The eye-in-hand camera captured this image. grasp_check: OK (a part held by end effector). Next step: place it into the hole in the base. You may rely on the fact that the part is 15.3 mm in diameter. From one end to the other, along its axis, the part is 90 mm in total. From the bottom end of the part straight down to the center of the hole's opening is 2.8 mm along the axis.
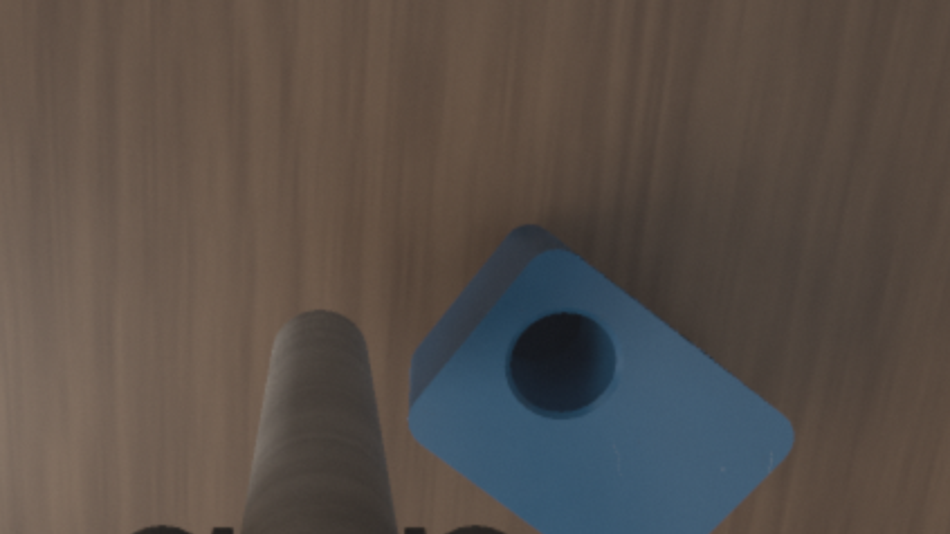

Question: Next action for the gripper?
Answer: Tilt the part's tail end 6.1 deg left and 3.2 deg up in the image, pivoting on its tip. Shift the part 38 mm right and 1 mm down in the image. Then slide it straight in.
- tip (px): (320, 356)
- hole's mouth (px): (563, 364)
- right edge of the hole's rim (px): (617, 366)
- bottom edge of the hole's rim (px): (559, 414)
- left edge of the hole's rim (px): (510, 363)
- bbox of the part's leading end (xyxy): [272, 310, 368, 401]
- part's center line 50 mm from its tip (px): (319, 498)
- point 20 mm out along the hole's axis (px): (585, 401)
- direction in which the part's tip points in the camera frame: [0.00, -0.33, 0.94]
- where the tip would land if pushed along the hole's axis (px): (321, 352)
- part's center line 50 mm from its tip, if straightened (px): (269, 472)
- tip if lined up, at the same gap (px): (566, 369)
